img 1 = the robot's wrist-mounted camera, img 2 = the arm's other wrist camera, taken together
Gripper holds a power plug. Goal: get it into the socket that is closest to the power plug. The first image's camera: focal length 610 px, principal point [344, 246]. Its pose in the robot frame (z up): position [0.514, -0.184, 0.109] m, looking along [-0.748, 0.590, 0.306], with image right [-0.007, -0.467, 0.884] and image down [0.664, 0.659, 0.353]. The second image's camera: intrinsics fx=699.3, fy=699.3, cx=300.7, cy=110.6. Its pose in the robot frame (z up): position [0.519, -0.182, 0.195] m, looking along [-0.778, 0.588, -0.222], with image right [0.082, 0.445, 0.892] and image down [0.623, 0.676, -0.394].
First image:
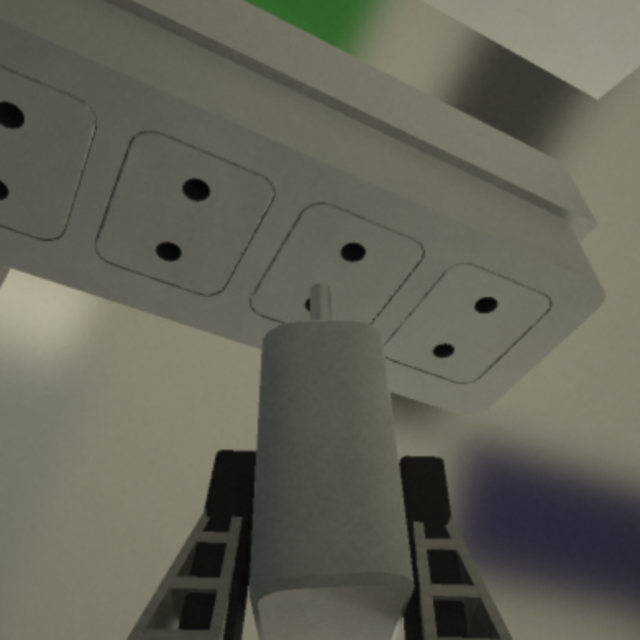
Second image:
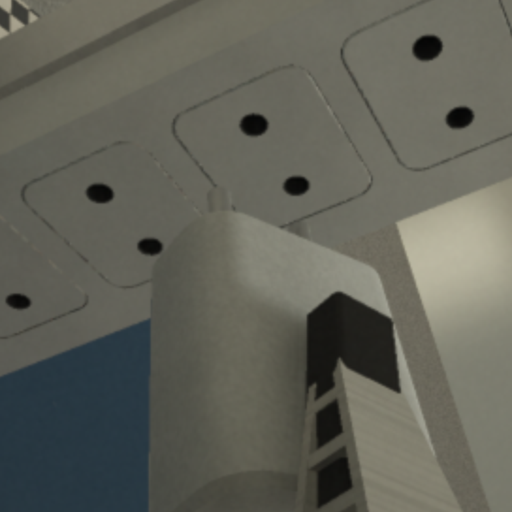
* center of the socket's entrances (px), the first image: [334, 279]
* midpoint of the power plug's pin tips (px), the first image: [320, 317]
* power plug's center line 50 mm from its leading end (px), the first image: [328, 563]
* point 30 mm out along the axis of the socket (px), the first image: [334, 380]
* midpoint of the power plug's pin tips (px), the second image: [259, 210]
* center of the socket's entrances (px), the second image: [275, 156]
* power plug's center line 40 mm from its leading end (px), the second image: [289, 402]
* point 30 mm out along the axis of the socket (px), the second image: [281, 266]
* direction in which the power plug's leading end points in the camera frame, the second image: [-0.16, -0.60, 0.78]
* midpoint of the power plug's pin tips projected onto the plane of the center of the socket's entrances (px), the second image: [258, 161]
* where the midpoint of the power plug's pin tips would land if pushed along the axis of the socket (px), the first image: [320, 272]

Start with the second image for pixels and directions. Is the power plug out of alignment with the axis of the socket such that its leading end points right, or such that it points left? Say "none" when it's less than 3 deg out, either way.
left

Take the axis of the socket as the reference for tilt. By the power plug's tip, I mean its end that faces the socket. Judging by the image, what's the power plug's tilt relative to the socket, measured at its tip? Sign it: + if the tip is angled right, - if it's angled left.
-6°

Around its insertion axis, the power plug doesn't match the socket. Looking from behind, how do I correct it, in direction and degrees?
Clockwise by 26°

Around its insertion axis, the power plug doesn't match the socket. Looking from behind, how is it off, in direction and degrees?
Counter-clockwise by 26°

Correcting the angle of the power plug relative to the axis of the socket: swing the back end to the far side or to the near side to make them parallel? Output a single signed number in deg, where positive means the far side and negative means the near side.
-1

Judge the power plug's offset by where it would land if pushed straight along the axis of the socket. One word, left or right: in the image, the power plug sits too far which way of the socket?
left

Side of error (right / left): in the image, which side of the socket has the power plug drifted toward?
Left

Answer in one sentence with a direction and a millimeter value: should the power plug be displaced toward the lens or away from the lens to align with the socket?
It should be displaced 1 mm toward the lens.

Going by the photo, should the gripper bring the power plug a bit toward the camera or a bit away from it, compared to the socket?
A bit toward the camera, 1 mm.
